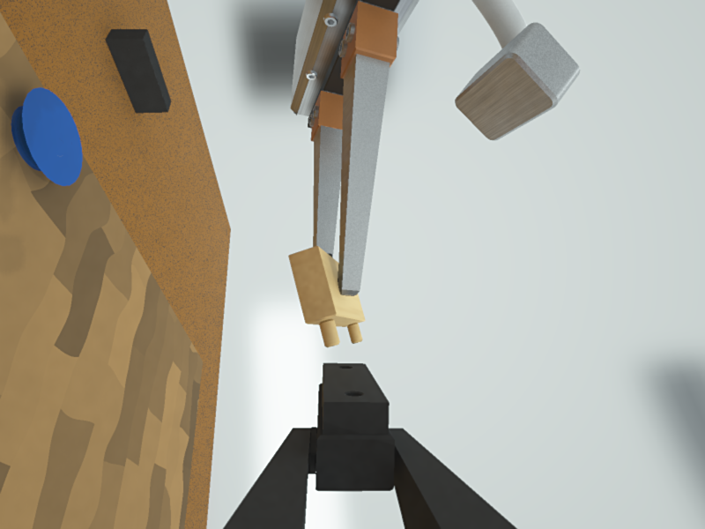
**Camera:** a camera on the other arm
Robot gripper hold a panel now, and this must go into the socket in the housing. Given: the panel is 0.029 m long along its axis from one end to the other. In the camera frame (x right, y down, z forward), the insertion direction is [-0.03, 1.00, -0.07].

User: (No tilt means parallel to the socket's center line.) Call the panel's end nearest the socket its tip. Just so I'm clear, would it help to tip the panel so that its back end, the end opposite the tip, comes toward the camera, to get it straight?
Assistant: Yes
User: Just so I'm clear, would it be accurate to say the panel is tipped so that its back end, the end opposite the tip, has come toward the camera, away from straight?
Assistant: No
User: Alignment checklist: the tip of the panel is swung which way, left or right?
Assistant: right
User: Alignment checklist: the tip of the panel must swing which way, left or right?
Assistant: left
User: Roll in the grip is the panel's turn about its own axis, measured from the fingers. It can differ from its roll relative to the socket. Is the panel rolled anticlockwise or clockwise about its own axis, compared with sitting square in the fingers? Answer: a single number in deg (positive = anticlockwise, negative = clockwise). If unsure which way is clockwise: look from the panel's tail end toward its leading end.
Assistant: -27
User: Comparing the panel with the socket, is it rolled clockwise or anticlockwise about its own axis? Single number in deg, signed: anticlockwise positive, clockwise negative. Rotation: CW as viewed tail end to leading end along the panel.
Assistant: -15
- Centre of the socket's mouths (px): (349, 378)
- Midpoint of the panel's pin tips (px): (347, 344)
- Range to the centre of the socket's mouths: 14.7 cm
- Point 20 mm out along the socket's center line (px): (350, 322)
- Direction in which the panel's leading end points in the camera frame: [0.27, 0.94, -0.22]
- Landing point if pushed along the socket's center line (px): (345, 381)
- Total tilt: 19°
